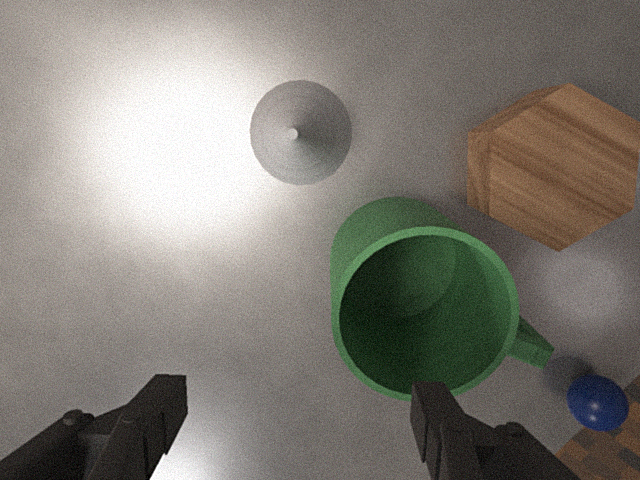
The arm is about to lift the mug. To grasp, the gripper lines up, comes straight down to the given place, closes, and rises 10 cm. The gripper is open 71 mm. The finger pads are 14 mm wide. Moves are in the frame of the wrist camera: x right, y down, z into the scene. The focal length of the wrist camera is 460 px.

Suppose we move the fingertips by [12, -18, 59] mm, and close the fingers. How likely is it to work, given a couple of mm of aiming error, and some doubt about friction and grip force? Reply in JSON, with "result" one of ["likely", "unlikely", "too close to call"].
{"result": "too close to call"}
